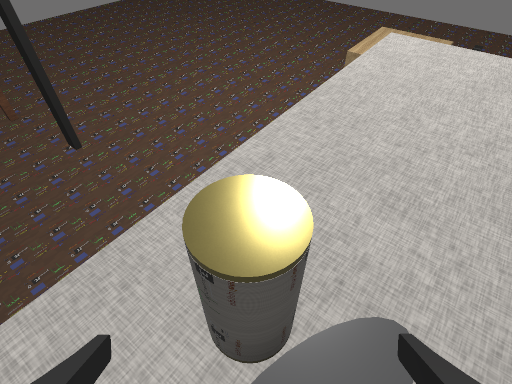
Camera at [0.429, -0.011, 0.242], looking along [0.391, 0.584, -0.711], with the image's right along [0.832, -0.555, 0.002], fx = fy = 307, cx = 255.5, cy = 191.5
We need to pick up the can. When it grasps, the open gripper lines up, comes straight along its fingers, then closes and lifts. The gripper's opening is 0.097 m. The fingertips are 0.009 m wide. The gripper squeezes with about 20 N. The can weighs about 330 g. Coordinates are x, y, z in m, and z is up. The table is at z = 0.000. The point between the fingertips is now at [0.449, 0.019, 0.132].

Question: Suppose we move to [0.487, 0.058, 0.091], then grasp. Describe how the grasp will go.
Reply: It's held firmly, and lifts cleanly.

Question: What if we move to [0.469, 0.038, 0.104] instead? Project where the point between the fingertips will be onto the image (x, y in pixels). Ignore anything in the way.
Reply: [267, 304]

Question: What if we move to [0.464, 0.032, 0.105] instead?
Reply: [266, 320]
